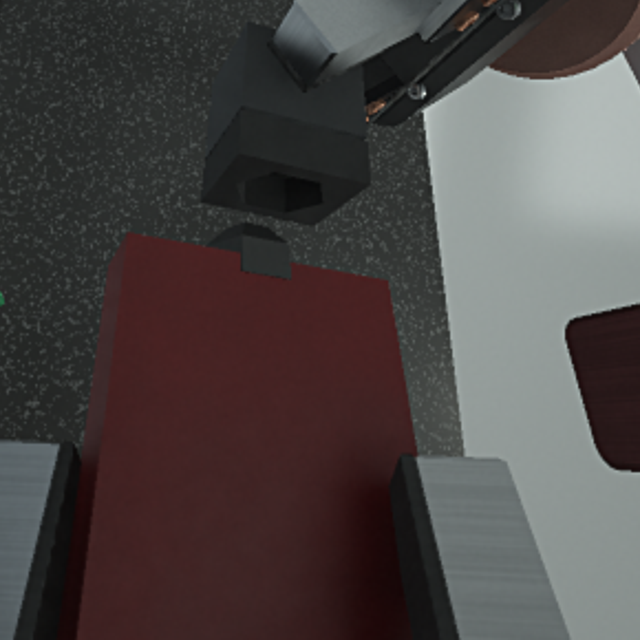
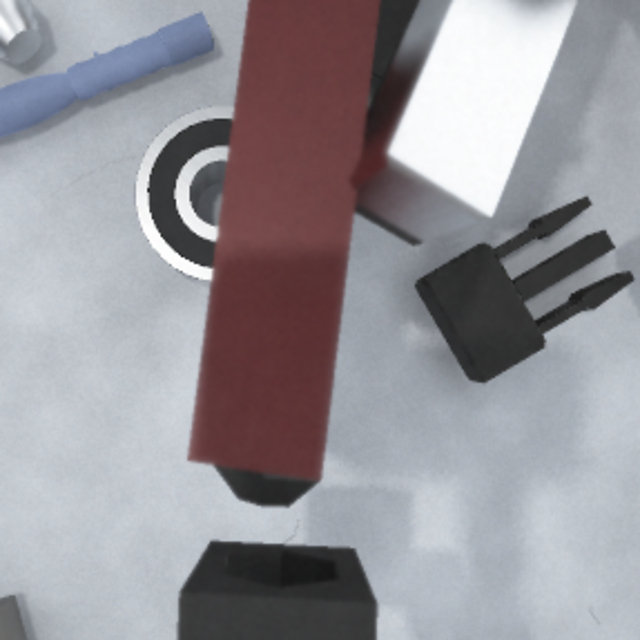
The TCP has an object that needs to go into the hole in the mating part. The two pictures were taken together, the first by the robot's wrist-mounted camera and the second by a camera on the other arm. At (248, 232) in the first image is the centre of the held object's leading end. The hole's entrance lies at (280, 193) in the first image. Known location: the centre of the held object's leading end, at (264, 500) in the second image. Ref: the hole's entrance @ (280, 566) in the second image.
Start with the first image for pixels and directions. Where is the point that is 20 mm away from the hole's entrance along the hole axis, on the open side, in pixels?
(277, 306)

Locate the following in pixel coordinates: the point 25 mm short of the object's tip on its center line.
(250, 386)

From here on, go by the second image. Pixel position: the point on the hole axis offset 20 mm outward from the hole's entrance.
(284, 411)

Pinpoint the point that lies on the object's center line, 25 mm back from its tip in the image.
(287, 323)

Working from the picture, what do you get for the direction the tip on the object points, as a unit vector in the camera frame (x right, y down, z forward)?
[-0.13, 0.99, -0.05]

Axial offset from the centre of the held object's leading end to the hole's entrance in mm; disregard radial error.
7.5 mm

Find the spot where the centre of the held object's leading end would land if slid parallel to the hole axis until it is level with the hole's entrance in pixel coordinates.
(262, 555)

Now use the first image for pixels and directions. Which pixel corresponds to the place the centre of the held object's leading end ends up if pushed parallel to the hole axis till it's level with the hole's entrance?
(250, 193)

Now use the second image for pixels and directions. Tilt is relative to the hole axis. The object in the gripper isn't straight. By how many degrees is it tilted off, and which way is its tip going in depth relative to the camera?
2°, tip away from the camera

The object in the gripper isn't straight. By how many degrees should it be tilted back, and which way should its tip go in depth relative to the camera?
2°, tip toward the camera

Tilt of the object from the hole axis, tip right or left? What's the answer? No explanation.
left

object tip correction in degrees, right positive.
5

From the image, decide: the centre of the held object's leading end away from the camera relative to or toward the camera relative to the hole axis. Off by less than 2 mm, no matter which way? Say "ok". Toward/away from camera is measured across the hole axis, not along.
away

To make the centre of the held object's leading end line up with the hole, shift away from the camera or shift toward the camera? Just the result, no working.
toward

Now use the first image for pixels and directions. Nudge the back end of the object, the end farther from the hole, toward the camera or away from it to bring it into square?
Away from it

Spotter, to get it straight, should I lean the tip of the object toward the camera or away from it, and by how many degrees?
Toward the camera, 4°
